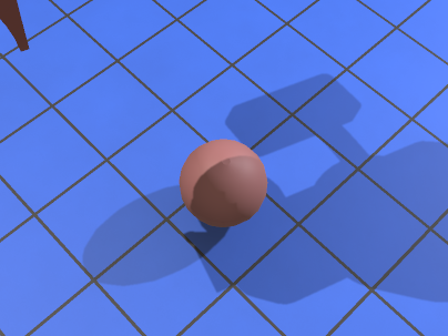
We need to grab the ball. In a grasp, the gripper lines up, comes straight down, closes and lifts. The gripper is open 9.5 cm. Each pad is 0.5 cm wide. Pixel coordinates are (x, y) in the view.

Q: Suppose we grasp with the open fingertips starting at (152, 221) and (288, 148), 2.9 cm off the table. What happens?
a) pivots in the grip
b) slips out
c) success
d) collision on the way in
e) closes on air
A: c
